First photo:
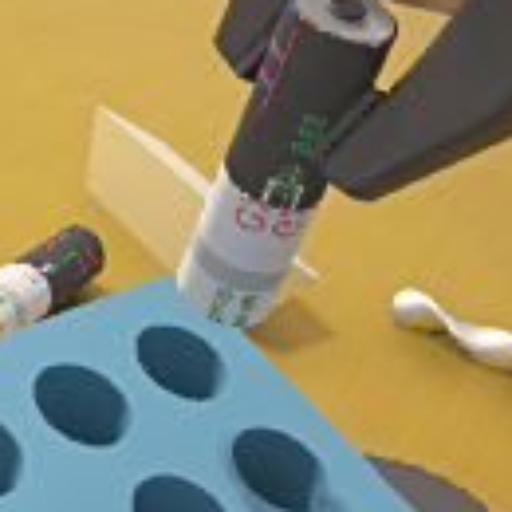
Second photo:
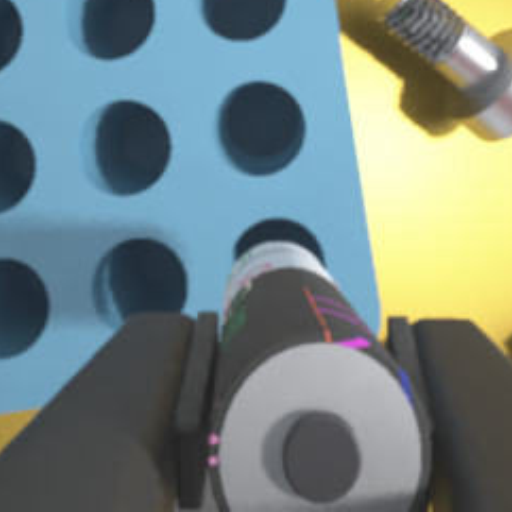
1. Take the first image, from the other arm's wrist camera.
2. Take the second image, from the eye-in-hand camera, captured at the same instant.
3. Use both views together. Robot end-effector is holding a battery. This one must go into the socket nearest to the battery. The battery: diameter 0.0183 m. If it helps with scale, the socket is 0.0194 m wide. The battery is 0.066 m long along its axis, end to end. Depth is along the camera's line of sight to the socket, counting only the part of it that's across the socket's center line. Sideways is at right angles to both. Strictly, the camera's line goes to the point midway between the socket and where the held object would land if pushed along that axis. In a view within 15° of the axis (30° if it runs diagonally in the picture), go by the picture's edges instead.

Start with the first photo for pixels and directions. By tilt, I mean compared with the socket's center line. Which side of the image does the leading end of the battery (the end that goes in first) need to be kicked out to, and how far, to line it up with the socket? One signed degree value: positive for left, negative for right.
6°
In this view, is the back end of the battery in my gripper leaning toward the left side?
Yes
